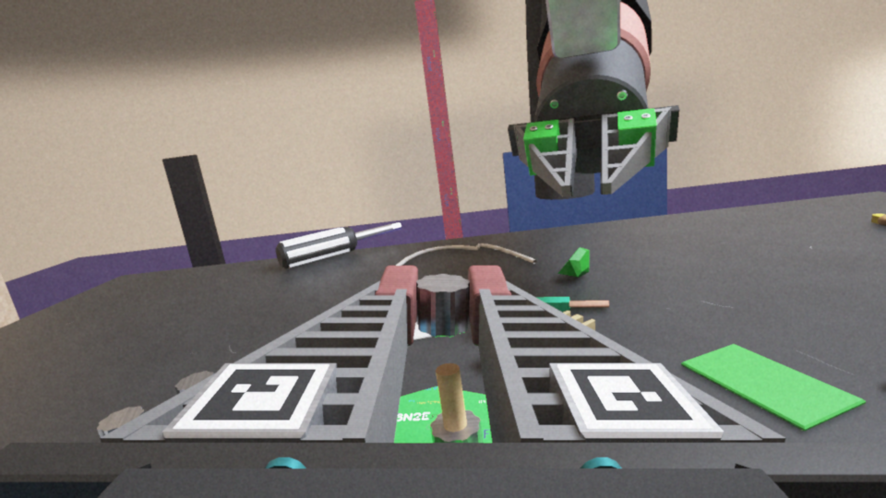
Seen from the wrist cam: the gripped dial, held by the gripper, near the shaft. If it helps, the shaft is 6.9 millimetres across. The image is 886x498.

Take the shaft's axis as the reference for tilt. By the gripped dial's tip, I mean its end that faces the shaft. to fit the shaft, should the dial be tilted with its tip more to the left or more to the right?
right
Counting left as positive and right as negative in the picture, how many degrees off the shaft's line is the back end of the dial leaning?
-7.3°
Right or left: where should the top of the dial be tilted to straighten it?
left
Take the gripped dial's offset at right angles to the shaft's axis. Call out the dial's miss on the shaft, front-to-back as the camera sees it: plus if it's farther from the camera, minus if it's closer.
+4 mm
